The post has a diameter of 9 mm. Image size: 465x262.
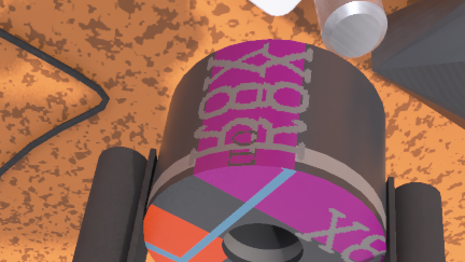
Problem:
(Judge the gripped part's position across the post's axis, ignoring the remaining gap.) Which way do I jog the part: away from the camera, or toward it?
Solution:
toward
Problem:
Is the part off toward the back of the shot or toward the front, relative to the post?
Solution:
Toward the back
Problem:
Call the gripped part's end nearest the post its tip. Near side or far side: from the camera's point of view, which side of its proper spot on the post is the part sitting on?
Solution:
Far side
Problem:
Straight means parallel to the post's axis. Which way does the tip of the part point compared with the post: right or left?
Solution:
Right
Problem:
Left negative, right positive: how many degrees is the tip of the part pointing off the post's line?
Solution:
11°
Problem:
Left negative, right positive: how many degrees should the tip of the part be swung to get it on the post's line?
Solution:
-11°
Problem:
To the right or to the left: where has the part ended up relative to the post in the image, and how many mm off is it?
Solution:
To the left, 13 mm
